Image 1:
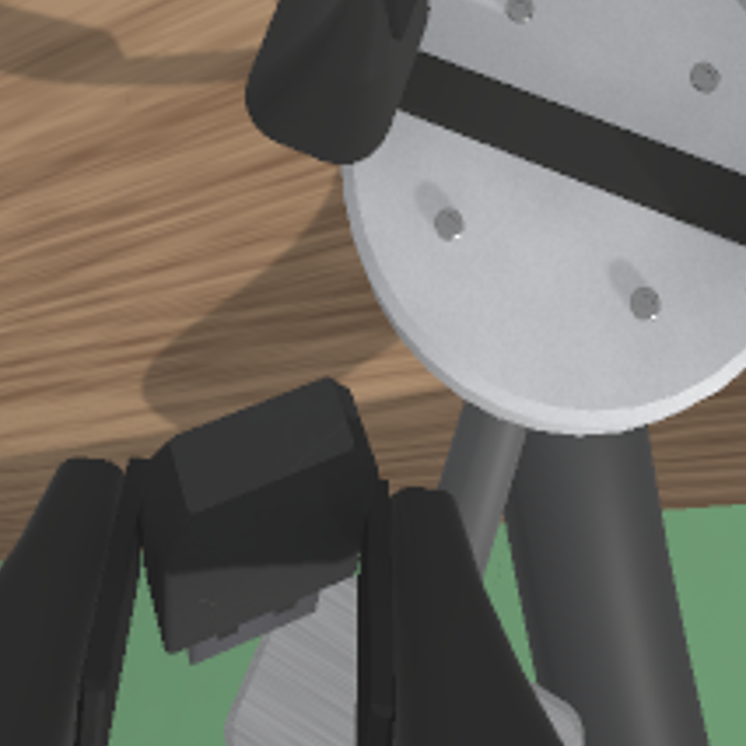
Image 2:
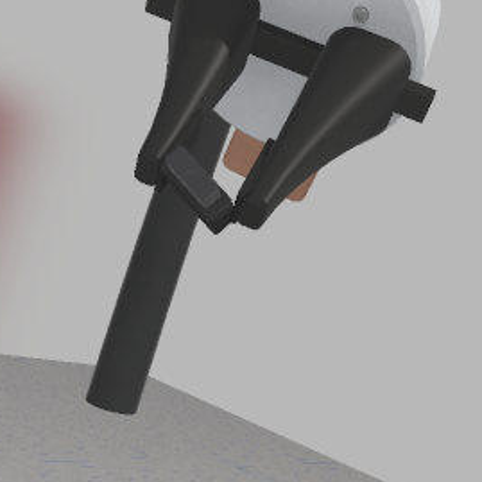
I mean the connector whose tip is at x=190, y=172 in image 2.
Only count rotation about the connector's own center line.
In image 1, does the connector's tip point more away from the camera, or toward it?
Away
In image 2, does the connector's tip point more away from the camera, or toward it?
Toward
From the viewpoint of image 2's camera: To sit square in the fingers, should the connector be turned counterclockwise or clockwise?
Counterclockwise
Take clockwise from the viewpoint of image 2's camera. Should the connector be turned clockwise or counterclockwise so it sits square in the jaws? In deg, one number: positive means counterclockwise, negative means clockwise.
24
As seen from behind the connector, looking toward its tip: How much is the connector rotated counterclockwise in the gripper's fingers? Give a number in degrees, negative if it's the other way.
24
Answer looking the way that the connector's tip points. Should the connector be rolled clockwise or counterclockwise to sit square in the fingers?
Clockwise
